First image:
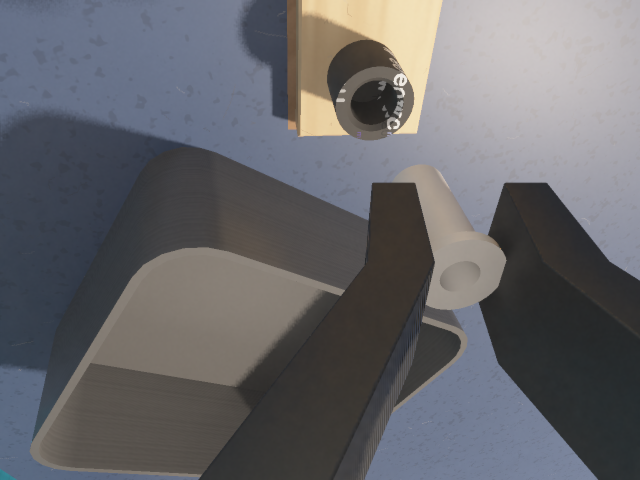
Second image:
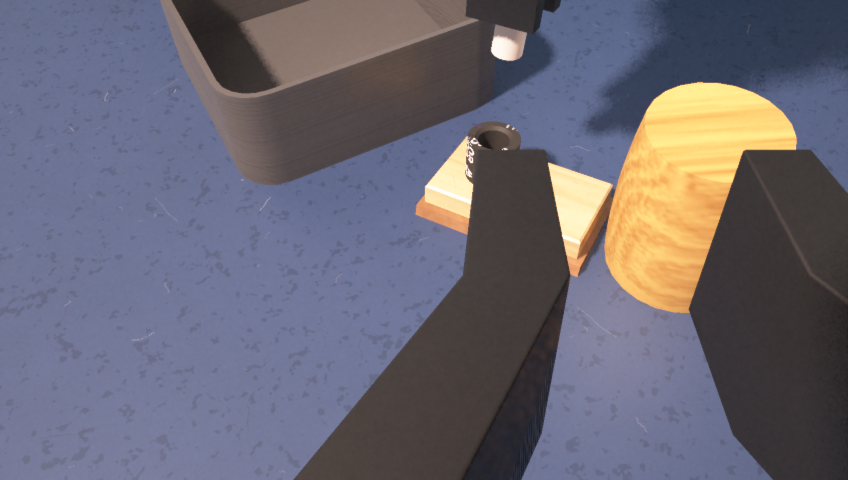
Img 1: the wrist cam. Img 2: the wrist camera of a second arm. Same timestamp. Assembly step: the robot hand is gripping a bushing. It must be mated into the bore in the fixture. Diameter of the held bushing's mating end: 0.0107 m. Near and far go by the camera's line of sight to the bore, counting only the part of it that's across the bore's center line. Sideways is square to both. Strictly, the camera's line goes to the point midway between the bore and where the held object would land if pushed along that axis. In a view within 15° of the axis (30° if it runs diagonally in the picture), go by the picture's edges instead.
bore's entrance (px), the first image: (375, 105)
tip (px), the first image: (416, 188)
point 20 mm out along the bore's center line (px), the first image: (392, 147)
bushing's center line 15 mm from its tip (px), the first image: (439, 236)
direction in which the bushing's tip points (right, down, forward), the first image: [-0.11, -0.62, 0.78]
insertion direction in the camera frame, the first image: [-0.11, -0.67, 0.73]
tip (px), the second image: (506, 51)
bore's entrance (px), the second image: (494, 137)
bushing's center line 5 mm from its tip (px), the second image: (509, 38)
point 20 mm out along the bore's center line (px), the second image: (498, 92)
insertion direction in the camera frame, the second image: [-0.02, 0.70, 0.71]
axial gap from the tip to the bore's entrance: 37.5 mm
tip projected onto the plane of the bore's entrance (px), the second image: (497, 139)
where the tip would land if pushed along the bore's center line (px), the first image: (377, 100)
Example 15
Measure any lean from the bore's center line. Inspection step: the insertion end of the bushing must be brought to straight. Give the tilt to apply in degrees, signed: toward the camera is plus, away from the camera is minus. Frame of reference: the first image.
4°
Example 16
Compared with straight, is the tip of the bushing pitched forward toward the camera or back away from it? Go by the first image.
The tip is pitched back away from the camera.
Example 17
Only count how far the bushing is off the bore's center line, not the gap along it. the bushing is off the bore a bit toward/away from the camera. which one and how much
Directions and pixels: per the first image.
toward, 1.1 mm
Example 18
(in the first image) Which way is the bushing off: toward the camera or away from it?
Toward the camera, 1.1 mm.
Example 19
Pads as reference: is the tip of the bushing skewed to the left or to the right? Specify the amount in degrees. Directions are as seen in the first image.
left, 6°
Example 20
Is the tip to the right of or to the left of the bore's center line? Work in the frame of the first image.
right
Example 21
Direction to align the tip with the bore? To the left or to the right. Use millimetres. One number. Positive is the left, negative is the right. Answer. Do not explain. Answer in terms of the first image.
1.1
